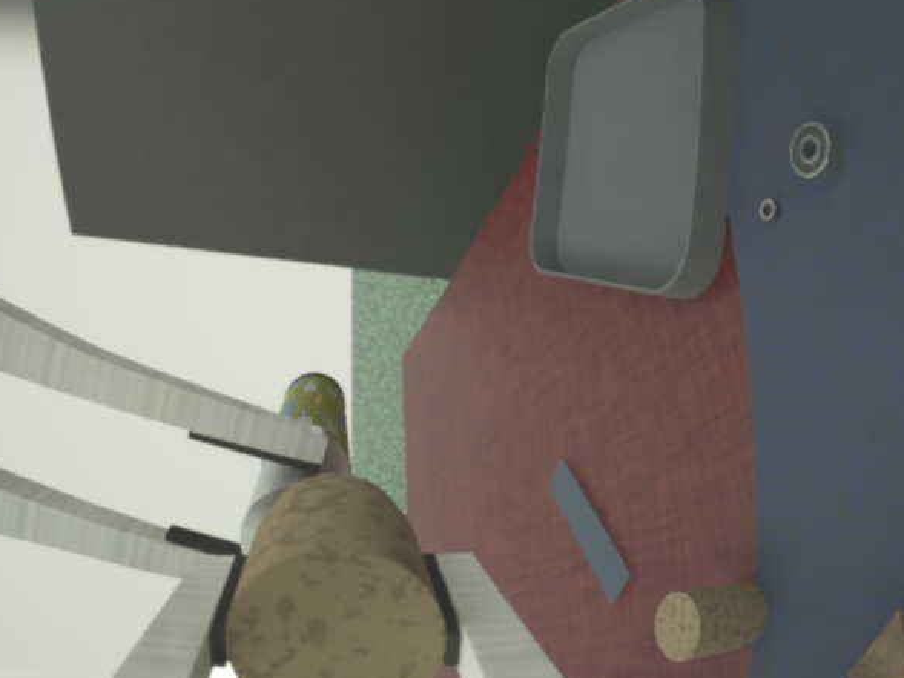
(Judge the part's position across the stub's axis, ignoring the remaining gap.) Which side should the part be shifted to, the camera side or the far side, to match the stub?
The far side, 1.9 mm.

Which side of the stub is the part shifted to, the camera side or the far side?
The camera side, 1.9 mm.

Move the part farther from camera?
Yes

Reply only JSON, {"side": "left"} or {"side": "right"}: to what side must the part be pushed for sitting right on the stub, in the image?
{"side": "left"}
